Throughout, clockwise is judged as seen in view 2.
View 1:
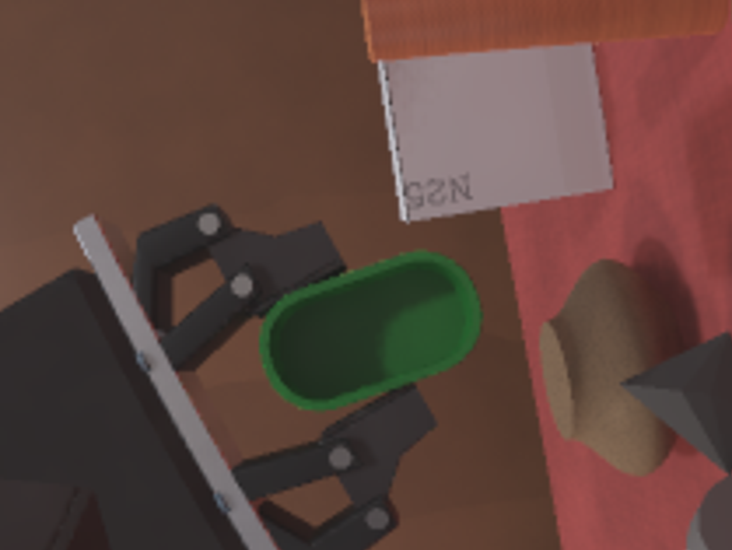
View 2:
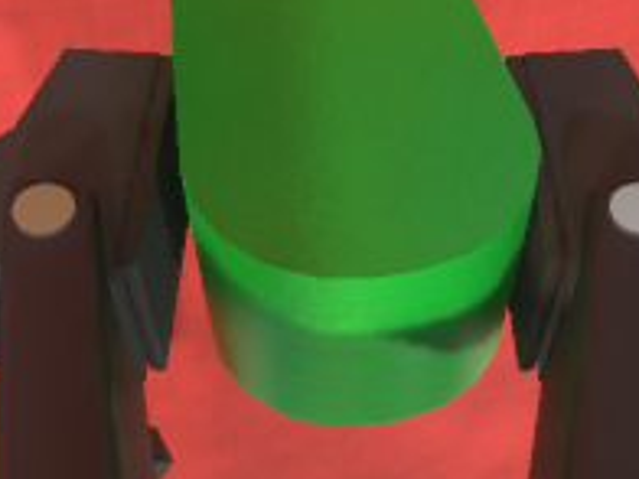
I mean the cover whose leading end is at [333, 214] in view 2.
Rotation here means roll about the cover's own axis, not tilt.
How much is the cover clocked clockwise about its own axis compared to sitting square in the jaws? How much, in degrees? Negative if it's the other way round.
-10.6
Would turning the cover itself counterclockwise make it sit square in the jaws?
no
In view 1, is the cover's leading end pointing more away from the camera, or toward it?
toward
